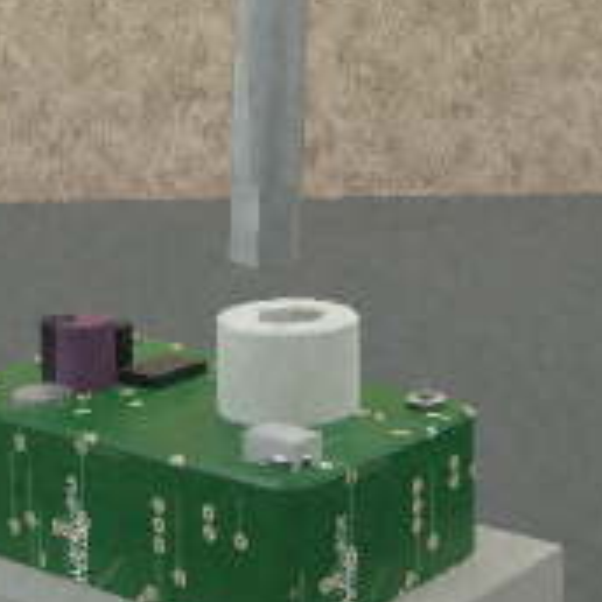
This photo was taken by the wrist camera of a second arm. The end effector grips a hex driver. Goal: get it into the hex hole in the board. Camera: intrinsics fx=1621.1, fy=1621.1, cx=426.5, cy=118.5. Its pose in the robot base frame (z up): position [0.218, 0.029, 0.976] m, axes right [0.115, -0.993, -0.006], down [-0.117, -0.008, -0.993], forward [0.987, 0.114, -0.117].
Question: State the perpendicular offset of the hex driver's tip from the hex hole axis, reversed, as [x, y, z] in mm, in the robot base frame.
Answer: [0.0, -2.9, 0.0]

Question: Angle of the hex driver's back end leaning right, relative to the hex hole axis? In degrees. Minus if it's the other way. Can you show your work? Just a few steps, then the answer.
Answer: Bottom at (263, 263)
20 mm back along its center line: (270, 99)
If it were straight, that would be at (260, 99)
The difference has a component of 9.5 px right
At about 8.37 px/mm, that's 9.5 / 8.37 = 1.1 mm
Its back end leans asin(1.1 / 20) = 3° that way, so its bottom points left
So: 3

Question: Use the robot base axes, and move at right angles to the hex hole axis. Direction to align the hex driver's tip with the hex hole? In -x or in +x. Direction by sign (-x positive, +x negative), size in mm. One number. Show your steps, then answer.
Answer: Move right ≈ 2.8 mm, along [0.21, -0.98, 0.00]
Move away from the camera ≈ -0.6 mm, along [0.98, 0.21, 0.00]
x: 2.8 × 0.21 + -0.6 × 0.98 = 0.0 mm
So: 0.0

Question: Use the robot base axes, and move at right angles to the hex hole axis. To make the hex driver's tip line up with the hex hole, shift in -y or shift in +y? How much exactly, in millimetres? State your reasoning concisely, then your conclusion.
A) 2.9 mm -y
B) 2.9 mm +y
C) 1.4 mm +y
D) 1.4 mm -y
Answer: Move right ≈ 2.8 mm, along [0.21, -0.98, 0.00]
Move away from the camera ≈ -0.6 mm, along [0.98, 0.21, 0.00]
y: 2.8 × -0.98 + -0.6 × 0.21 = -2.9 mm
So: A

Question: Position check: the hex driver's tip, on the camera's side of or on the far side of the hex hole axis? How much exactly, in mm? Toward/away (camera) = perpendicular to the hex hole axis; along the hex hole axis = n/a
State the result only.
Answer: Far side, 0.6 mm

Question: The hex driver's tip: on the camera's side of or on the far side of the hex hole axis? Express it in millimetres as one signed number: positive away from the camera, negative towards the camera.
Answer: 0.6

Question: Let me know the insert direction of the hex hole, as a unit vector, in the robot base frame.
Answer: [0.00, 0.00, -1.00]

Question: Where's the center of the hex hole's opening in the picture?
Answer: (287, 314)

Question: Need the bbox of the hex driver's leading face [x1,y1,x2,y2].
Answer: [234, 258, 292, 269]

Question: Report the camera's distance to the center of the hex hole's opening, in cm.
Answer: 19.9 cm

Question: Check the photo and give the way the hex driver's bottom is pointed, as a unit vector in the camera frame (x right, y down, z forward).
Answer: [-0.05, 0.99, 0.09]

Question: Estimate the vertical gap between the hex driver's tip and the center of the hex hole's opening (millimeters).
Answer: 6.3 mm

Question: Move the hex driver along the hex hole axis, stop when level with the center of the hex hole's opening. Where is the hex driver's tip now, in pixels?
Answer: (264, 314)
